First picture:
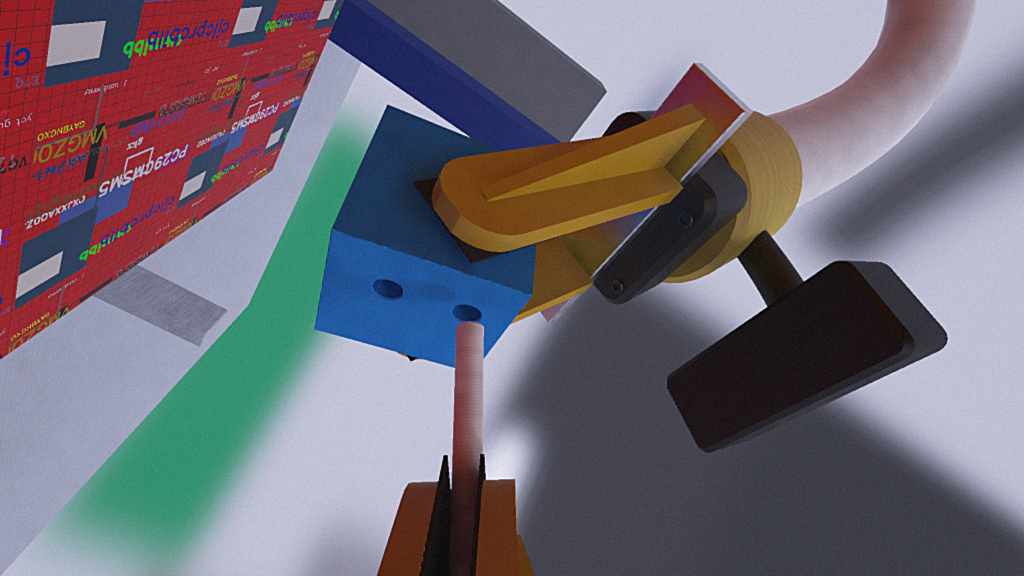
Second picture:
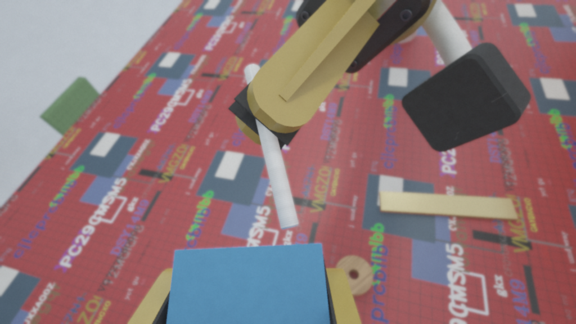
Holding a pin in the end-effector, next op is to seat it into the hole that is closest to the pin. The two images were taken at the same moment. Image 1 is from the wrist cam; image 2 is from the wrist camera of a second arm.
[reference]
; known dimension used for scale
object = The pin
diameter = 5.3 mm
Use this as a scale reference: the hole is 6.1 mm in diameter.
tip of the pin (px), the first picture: [469, 325]
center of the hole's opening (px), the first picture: [466, 314]
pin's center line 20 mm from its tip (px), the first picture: [468, 432]
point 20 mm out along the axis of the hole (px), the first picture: [450, 402]
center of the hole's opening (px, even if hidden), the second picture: [271, 250]
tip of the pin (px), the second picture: [290, 227]
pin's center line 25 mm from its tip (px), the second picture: [270, 147]
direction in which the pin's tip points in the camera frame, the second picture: [0.24, 0.95, -0.22]
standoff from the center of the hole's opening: 6 mm
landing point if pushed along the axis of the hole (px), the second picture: [291, 250]
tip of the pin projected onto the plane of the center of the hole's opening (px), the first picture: [474, 299]
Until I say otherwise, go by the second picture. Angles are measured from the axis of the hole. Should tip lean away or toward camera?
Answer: toward
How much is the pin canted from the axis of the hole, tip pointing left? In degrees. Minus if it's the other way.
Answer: -11
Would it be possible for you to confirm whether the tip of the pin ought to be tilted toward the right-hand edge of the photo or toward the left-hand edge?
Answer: It ought to be tilted toward the left-hand edge.
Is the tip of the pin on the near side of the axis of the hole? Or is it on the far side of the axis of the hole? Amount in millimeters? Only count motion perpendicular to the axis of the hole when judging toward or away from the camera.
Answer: 0 mm
